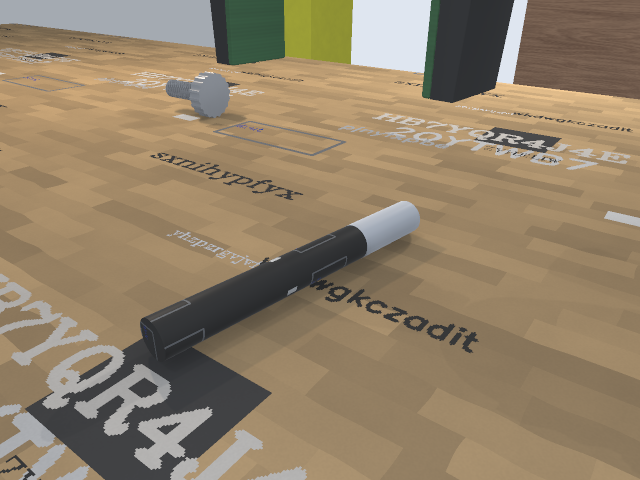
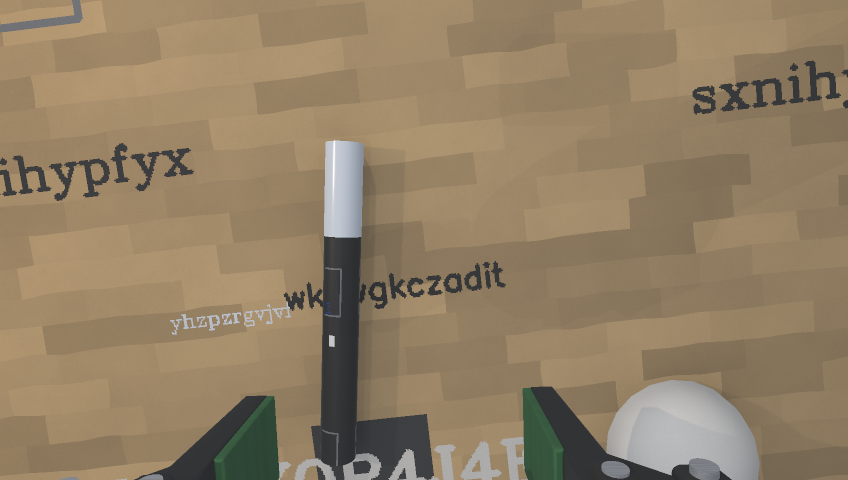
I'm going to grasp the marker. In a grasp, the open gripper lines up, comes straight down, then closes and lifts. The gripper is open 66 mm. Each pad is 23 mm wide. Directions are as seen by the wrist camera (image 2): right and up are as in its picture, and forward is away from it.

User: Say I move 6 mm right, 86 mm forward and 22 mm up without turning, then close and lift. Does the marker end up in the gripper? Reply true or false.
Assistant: false

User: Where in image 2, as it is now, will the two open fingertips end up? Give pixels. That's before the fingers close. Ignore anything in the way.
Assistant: (351, 307) and (496, 302)

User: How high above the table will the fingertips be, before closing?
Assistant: 3 mm

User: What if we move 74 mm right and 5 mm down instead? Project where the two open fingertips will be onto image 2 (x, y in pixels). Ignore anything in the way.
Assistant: (554, 455) and (801, 448)

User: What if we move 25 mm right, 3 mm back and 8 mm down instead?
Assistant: (371, 470) and (622, 462)

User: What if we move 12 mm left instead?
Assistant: (232, 436) and (477, 428)

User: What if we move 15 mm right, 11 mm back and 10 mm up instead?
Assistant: (323, 413) and (592, 405)

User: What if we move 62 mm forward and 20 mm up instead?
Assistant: (325, 322) and (490, 317)

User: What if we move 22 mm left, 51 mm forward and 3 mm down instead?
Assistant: (260, 388) and (435, 382)

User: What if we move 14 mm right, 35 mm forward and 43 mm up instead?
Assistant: (350, 267) and (543, 261)
